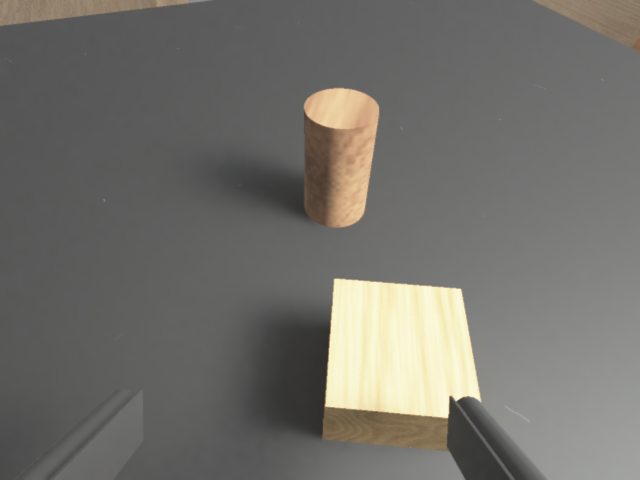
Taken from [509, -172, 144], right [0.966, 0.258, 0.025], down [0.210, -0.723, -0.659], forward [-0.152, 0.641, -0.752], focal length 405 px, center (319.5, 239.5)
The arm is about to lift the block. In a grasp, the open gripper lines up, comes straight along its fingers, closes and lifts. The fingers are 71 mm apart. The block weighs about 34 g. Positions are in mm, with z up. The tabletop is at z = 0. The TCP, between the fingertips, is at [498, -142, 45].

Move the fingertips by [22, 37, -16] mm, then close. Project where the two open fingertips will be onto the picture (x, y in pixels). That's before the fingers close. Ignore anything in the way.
[284, 334] and [510, 339]

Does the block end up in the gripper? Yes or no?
Yes
